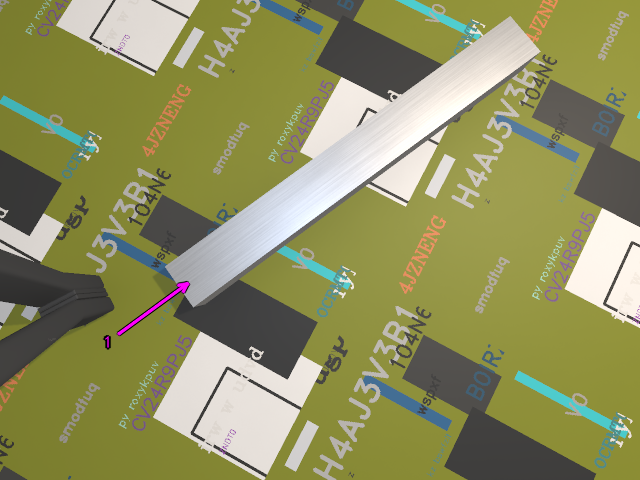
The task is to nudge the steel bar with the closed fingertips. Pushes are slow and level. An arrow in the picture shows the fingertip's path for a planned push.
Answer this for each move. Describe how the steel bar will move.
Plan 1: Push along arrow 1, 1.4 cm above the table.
It slides along with almost no turn.
